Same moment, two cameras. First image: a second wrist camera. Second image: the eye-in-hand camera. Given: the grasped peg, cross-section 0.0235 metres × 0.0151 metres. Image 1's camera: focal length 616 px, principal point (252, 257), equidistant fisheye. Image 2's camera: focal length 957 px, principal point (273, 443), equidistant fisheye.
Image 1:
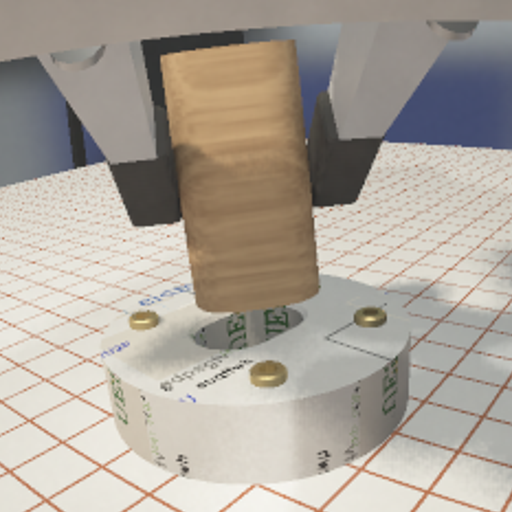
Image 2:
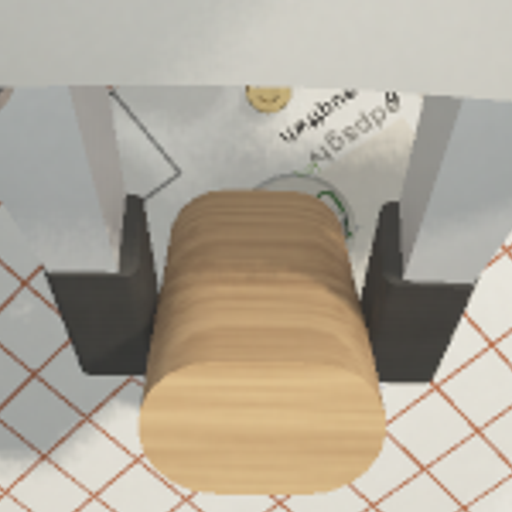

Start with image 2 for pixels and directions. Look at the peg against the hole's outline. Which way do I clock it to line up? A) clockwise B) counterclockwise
B
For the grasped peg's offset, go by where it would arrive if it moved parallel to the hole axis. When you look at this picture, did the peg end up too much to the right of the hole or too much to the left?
left
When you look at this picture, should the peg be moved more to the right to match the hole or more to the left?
right
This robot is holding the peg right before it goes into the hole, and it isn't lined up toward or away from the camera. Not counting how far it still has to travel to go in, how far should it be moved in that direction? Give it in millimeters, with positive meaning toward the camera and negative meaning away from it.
-4 mm
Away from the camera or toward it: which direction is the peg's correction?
Away from the camera.
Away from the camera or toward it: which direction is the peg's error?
Toward the camera.
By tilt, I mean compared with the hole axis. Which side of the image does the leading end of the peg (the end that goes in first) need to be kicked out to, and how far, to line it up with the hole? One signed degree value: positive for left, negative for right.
-2°
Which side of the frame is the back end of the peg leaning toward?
Right
